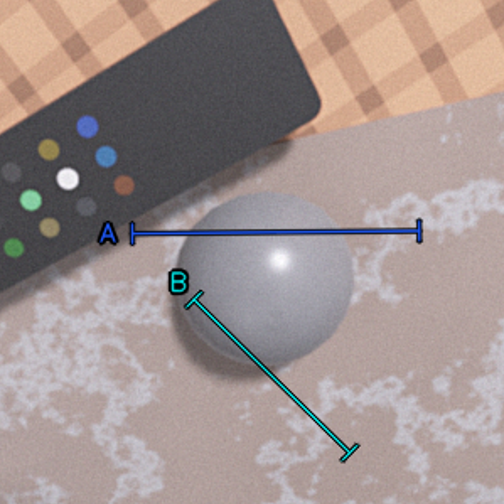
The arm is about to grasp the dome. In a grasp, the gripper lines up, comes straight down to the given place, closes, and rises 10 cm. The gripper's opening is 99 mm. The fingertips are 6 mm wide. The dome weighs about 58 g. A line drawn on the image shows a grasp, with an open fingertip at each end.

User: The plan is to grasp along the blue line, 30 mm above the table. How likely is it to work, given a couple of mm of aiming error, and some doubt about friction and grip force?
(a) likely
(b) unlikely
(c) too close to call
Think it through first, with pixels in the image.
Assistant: Open fingertips: (132, 233) and (419, 230)
Way in: clear.
Between the pads: nothing. They close 7 mm short of it.
Answer: b
